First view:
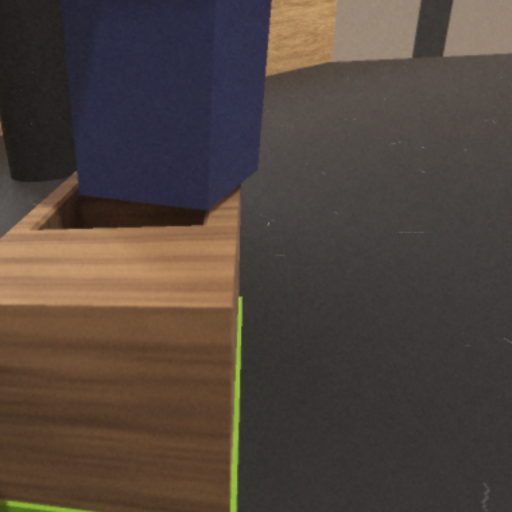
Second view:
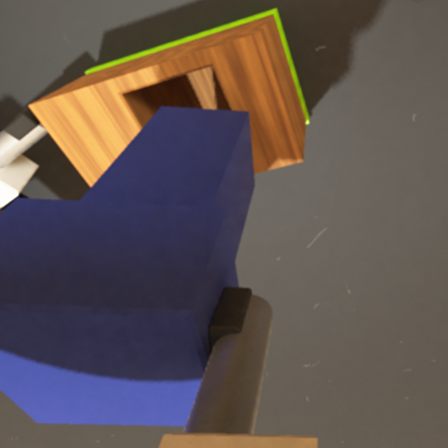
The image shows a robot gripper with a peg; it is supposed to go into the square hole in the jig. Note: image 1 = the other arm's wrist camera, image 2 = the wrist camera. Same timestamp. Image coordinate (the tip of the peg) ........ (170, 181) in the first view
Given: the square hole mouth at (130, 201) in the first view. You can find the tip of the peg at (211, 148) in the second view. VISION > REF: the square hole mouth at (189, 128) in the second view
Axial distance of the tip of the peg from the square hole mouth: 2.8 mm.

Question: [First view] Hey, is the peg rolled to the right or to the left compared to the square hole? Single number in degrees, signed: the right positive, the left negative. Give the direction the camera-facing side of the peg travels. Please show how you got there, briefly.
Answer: Across its tip, its midline runs from (114, 176) to (235, 188)
Matched to the square hole, that would run from (106, 182) to (239, 181)
So it's rolled about 18° to the left
Final answer: -18
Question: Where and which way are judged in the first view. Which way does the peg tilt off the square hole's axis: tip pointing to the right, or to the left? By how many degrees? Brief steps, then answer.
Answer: Tip at (170, 181)
30 mm back along its center line: (170, 54)
If it were straight, that would be at (164, 54)
The difference has a component of 5.5 px to the right
At about 4.33 px/mm, that's 5.5 / 4.33 = 1.3 mm
Its rear end leans asin(1.3 / 30) = 2° that way, so its tip points to the left
Final answer: Left, 2°
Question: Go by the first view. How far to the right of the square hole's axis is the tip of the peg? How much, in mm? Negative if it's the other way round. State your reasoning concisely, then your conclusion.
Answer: Tip at (170, 181), square hole at (130, 201)
Gap along the axis ≈ 2.8 mm
Pushed straight in, it lands at (171, 192)
Its miss has a component of 41.0 px to the right
Scale that way ≈ 3.83 px/mm
Offset = 41.0 / 3.83 = 10.7 mm
Final answer: 10.7
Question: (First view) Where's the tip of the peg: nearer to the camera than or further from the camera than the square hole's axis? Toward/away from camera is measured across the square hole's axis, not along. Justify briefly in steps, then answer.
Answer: The first view: tip at (170, 181), square hole at (130, 201)
The second view: tip at (211, 148), square hole at (189, 128)
Let g be the gap along the axis, d the offset away from the first view's camera, and s the offset to the right in the first view
s ≈ 10.7 mm
In the first view it looks 3.8 mm out along the axis: 0.96 g + 0.28 d - 0.01 s = 3.8
In the second view it looks 1.1 mm out along the axis: 0.47 g - 0.82 d + 0.32 s = 1.1
Solving: g = 2.8 mm, d = 4.4 mm
Final answer: Further
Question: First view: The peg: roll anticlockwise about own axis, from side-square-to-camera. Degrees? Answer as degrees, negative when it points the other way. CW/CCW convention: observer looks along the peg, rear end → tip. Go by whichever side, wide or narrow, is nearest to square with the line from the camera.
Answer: -26
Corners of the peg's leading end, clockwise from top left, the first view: (79, 194), (143, 160), (257, 169), (207, 210)
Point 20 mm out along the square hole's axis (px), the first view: (123, 120)
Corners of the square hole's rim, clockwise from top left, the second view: (120, 94), (211, 66), (251, 159), (171, 179)
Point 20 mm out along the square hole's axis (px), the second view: (175, 148)
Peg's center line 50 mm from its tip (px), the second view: (177, 218)
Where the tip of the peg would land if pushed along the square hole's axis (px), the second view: (213, 146)
